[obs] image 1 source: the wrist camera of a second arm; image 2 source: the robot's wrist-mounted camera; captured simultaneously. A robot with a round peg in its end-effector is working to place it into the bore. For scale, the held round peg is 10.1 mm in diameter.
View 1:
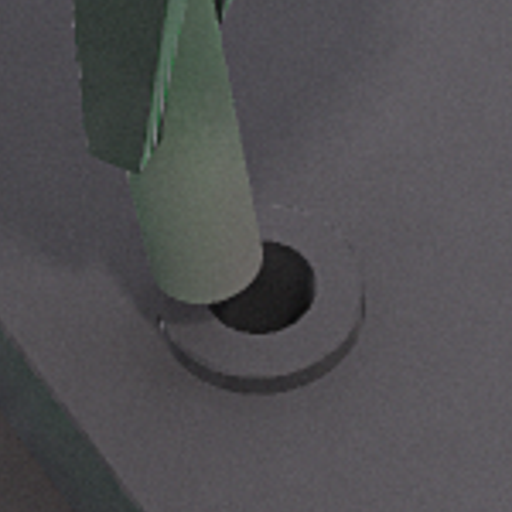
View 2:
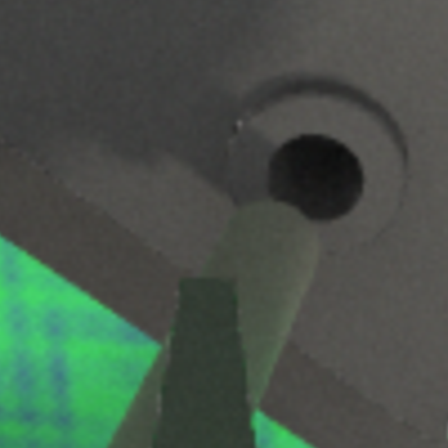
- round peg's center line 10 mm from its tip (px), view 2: (248, 293)
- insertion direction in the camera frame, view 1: [0.01, 0.53, 0.85]
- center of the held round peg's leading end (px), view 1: (206, 258)
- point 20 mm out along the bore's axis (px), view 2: (287, 282)
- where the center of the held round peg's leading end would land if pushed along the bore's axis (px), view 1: (212, 307)
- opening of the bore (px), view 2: (314, 179)
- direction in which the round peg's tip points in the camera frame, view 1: [0.08, 0.58, 0.81]
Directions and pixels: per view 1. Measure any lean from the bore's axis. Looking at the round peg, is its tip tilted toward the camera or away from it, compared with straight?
toward
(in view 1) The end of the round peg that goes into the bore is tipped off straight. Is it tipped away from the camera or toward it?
toward
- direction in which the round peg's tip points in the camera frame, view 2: [0.25, -0.58, 0.77]
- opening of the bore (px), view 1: (260, 286)
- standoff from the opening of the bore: 7.9 mm
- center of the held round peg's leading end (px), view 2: (271, 244)
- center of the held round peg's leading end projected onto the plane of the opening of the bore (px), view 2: (282, 205)
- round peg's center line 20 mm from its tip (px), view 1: (173, 110)
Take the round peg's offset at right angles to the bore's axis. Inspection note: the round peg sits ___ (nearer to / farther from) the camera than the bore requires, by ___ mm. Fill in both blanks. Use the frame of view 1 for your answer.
Nearer to, 1.6 mm
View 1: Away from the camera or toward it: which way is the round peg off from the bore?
toward
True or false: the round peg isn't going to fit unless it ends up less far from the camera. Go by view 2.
True
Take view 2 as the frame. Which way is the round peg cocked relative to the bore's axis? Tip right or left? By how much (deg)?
right, 5°
